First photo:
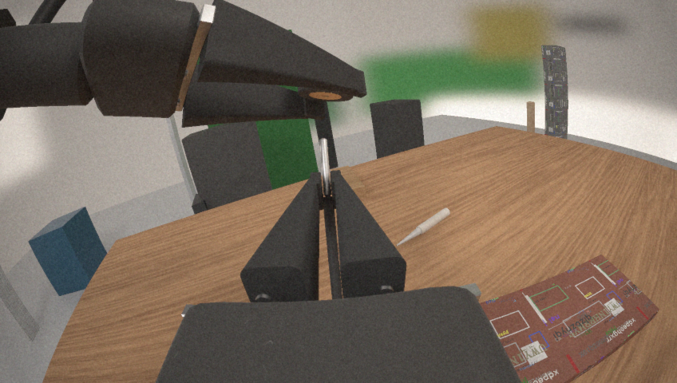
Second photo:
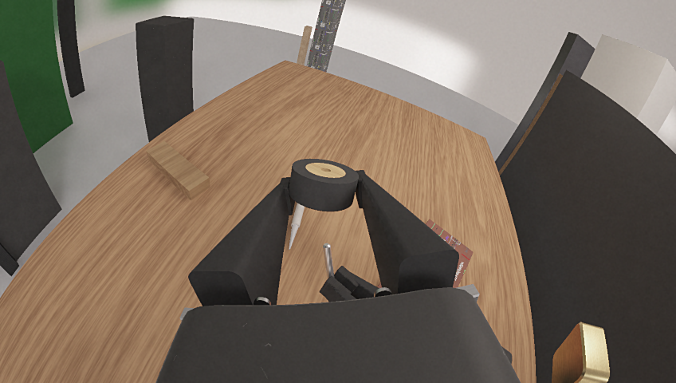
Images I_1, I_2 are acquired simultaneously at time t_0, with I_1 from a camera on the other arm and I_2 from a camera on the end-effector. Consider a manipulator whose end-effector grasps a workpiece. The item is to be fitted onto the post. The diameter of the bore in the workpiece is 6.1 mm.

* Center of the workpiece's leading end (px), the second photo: (320, 196)
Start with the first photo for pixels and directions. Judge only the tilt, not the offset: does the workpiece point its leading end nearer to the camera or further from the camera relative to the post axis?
Further
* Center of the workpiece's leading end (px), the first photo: (325, 96)
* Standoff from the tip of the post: 33 mm
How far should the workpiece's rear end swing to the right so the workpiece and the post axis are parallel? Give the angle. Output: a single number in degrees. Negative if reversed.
-9
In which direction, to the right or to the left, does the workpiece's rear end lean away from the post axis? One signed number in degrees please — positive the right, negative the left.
9
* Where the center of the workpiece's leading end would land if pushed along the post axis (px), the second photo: (326, 240)
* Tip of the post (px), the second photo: (326, 244)
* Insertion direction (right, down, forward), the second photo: [0.08, 0.91, 0.40]
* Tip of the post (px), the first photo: (322, 138)
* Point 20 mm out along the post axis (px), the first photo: (320, 111)
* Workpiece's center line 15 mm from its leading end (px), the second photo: (325, 173)
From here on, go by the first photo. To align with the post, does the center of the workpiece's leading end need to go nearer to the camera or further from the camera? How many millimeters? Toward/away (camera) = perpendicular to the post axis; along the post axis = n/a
Nearer, 3 mm
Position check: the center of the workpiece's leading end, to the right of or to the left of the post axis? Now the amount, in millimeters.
Right, 4 mm
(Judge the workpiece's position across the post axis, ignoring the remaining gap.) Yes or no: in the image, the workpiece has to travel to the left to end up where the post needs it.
Yes
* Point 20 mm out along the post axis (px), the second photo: (323, 218)
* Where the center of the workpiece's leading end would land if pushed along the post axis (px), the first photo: (328, 139)
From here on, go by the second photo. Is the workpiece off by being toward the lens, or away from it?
Away from the lens, 5 mm.
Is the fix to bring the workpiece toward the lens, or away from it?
Toward the lens, 5 mm.
